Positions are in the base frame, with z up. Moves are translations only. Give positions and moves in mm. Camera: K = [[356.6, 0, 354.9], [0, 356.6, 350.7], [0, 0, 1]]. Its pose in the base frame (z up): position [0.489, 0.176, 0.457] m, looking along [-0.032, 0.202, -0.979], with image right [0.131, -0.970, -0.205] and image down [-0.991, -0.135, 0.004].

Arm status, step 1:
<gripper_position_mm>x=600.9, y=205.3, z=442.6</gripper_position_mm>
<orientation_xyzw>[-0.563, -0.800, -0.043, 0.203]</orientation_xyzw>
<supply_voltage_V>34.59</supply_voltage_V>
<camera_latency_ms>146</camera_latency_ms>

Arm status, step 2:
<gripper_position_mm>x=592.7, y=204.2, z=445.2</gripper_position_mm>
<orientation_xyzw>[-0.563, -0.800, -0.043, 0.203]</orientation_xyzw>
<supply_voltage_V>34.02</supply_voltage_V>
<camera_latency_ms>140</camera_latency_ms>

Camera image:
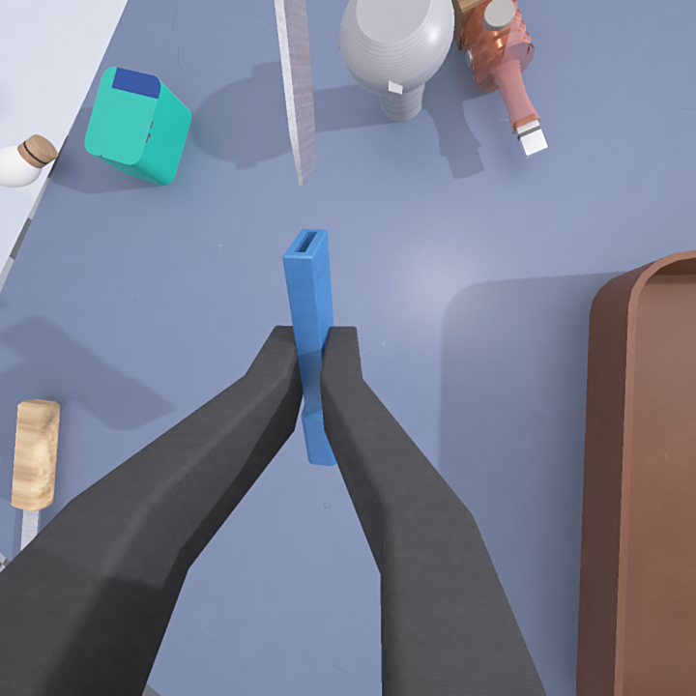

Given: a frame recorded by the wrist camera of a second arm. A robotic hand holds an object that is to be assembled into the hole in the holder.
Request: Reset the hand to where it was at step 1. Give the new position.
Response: x=600.9, y=205.3, z=442.6
